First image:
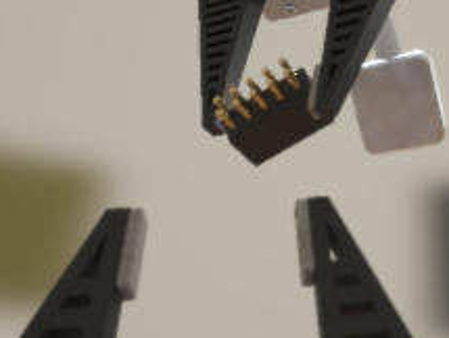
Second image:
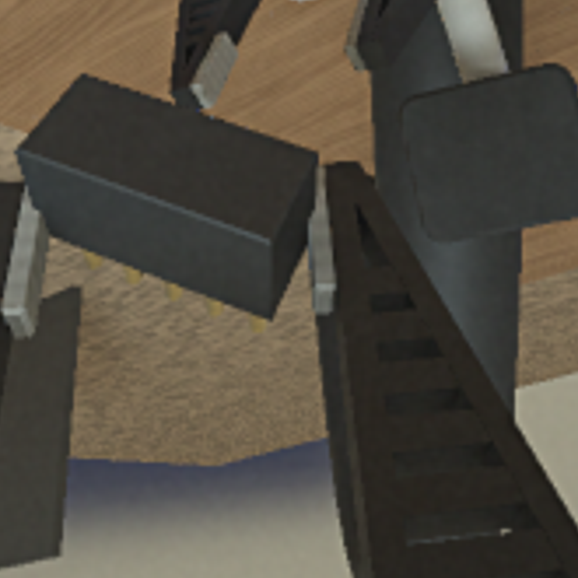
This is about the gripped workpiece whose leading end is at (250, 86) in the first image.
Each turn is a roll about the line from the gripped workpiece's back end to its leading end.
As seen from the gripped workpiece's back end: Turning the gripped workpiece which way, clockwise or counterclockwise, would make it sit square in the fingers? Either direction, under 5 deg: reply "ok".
counterclockwise
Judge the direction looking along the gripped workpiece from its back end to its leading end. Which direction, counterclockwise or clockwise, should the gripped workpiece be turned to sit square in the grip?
counterclockwise
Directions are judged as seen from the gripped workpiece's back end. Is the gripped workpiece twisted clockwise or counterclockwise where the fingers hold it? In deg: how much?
clockwise, 27 deg
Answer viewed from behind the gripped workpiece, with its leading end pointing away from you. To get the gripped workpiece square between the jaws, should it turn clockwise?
no
